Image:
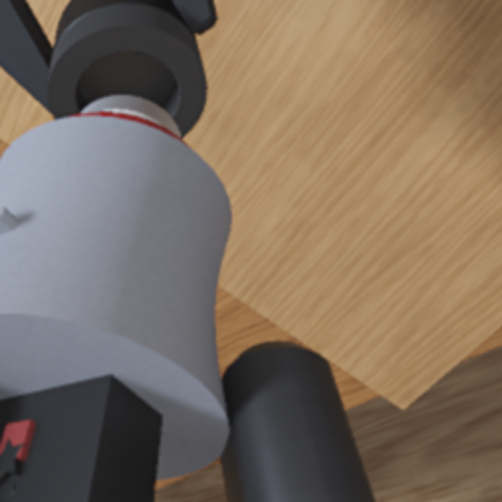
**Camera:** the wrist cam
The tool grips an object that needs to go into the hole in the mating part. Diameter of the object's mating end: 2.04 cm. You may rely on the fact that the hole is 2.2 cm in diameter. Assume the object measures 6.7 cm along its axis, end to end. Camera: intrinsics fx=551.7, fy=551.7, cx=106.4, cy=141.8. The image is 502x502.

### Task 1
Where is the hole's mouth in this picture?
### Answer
x=127, y=97

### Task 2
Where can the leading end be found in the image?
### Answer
x=127, y=137

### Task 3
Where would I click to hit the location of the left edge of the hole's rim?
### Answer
x=76, y=100

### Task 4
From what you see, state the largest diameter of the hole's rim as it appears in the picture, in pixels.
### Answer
103

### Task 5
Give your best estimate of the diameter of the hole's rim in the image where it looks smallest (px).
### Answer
85

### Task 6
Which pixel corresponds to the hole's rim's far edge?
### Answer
x=129, y=137

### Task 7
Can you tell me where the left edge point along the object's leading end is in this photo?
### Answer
x=78, y=134

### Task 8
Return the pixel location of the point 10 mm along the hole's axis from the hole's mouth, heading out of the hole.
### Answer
x=128, y=126

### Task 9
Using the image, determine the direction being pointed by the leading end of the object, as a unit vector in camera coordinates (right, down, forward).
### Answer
[0.18, -0.63, 0.76]

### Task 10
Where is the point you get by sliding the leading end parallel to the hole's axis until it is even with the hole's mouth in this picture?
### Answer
x=125, y=90

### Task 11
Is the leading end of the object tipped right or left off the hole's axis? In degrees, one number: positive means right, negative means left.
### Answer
+10

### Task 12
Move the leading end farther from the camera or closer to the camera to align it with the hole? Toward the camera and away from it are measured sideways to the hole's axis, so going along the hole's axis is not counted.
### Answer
Farther

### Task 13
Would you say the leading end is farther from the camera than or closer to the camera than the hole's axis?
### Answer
Closer
